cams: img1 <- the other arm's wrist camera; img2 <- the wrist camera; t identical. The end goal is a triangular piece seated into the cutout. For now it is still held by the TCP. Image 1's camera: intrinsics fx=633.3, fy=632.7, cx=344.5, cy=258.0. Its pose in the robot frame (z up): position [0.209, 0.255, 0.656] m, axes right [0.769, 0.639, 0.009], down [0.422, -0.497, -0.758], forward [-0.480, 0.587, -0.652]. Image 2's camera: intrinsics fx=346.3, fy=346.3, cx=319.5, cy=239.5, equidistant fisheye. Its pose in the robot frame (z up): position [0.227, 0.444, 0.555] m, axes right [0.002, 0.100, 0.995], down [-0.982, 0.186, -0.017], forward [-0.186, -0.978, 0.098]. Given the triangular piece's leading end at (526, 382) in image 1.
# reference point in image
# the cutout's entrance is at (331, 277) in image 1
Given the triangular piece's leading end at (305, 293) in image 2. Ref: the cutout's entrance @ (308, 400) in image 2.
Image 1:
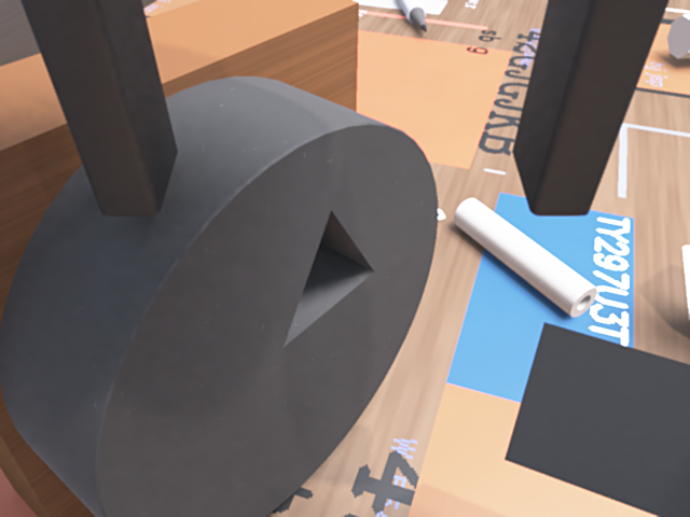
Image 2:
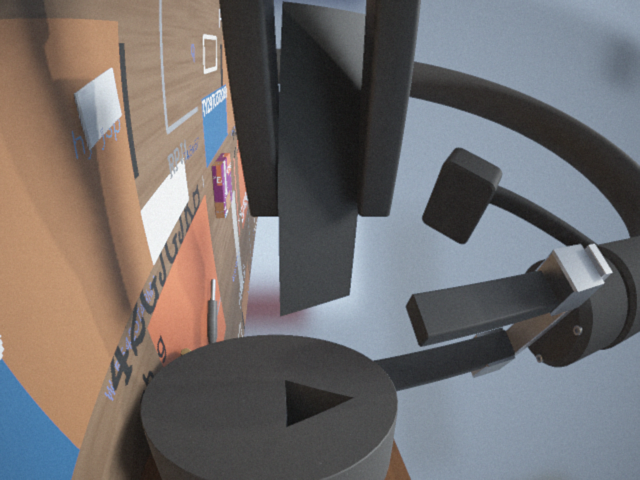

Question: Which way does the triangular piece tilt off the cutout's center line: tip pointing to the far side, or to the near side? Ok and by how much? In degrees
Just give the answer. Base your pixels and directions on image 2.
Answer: 15° to the far side

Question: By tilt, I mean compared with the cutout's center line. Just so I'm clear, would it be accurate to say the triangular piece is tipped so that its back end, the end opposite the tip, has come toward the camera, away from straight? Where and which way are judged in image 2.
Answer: Yes

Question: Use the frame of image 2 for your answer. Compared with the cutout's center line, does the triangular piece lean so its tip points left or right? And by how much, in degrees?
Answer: 2° left

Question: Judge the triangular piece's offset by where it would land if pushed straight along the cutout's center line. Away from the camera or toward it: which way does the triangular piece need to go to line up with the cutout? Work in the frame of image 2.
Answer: away

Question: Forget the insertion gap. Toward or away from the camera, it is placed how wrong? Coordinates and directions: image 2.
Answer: Too much toward the camera

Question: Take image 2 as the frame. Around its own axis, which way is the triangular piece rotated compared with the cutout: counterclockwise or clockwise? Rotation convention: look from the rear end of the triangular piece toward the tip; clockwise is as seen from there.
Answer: Clockwise
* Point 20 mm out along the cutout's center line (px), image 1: (406, 320)
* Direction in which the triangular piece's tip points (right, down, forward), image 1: [-0.91, -0.26, 0.32]
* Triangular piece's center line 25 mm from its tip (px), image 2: (307, 225)
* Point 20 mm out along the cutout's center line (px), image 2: (307, 358)
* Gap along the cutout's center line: 46.0 mm
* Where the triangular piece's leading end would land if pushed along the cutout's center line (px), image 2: (307, 403)
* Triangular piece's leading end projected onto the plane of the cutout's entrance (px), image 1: (337, 274)

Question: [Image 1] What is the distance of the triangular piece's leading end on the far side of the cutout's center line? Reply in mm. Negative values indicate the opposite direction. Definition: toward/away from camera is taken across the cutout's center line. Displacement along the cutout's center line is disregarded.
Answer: 1.6

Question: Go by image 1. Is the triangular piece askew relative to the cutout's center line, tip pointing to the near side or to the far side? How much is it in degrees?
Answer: 9° to the near side

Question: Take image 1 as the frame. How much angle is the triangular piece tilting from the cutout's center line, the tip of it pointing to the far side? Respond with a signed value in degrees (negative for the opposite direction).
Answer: -9
